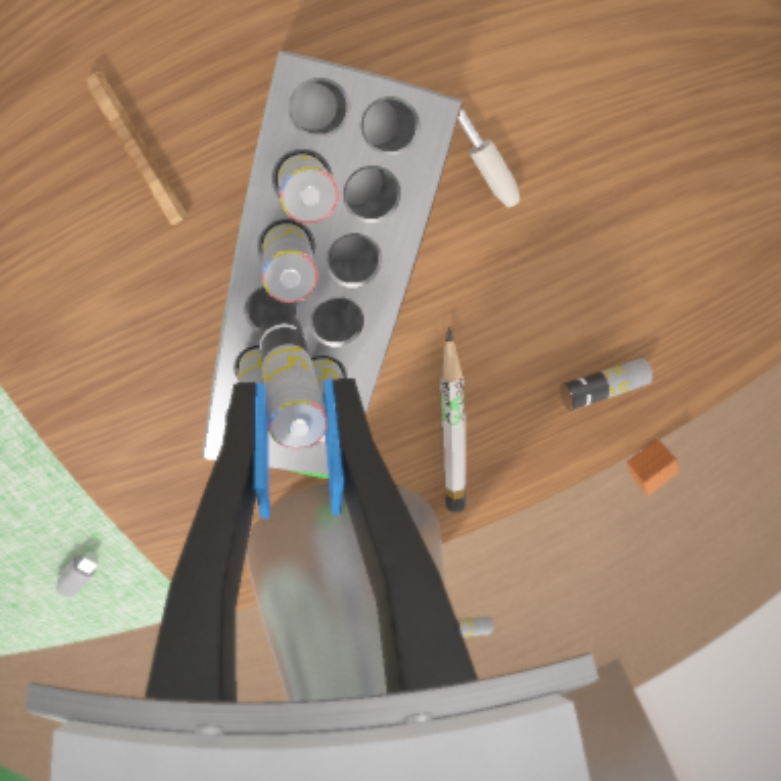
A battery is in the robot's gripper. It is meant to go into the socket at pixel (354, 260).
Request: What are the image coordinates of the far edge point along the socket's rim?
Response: [358, 283]
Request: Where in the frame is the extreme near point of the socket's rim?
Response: [349, 236]
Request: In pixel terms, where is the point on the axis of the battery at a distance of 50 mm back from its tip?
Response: [298, 426]
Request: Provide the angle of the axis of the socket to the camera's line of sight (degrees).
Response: 20°
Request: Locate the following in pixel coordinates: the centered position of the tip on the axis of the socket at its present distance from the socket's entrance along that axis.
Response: [355, 263]
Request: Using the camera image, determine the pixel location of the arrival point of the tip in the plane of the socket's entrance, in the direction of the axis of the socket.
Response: [280, 329]
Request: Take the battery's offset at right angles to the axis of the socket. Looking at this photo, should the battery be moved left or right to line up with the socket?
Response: It should be moved right.
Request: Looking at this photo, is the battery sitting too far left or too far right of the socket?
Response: It's sitting too far left.
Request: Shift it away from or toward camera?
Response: Toward
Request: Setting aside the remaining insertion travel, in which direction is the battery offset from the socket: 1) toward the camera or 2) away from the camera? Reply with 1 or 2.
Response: 2
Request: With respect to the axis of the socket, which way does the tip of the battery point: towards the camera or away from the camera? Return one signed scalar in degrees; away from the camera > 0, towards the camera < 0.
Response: -1
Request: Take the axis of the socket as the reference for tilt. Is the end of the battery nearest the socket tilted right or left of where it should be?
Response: left
